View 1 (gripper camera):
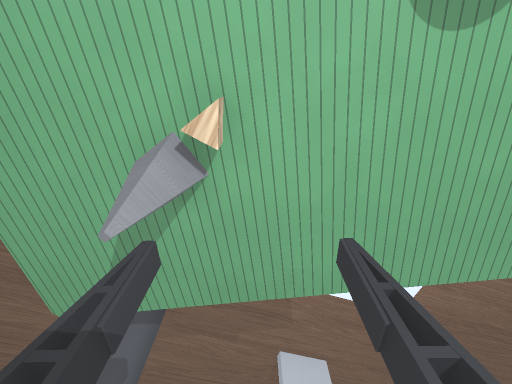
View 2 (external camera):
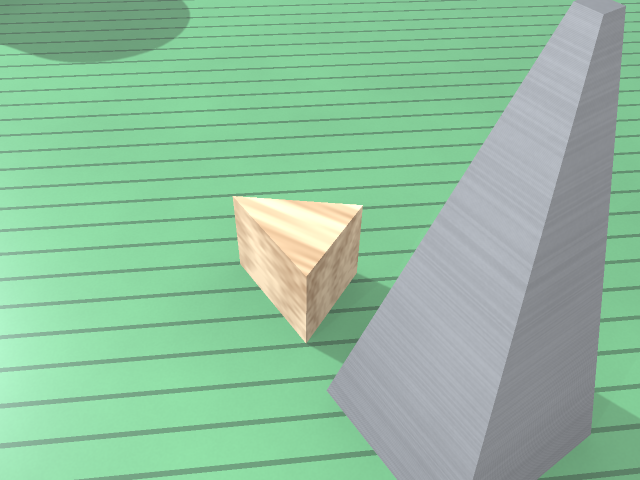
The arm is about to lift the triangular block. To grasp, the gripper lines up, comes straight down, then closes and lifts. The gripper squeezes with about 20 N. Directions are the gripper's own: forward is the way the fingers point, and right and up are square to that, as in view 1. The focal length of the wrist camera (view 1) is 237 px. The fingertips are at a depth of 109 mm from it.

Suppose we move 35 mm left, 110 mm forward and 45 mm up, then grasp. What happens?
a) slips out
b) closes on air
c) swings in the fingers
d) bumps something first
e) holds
e

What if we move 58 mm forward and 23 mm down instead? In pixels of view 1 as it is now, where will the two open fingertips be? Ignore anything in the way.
(194, 225) and (308, 224)

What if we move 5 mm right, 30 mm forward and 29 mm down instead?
(192, 257) and (323, 256)
